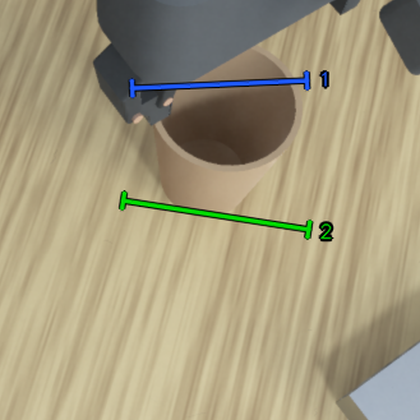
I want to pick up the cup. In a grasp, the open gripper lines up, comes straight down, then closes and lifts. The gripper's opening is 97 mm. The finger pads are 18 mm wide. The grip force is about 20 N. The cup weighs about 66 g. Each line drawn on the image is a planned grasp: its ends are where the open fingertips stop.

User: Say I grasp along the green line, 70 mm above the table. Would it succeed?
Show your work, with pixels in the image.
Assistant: Open fingertips: [123, 200] and [308, 229]
Way in: clear.
Between the pads: nothing. They close 6 mm to the side of it.
Answer: No.
